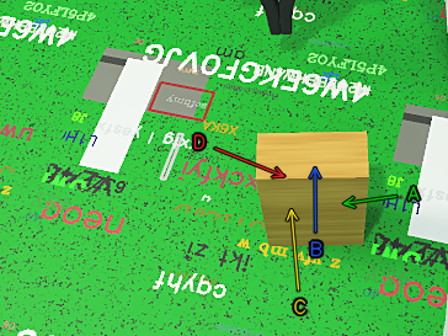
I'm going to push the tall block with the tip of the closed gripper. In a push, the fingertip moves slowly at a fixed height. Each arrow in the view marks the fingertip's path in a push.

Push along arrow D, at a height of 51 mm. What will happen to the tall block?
It slides along with almost no turn.
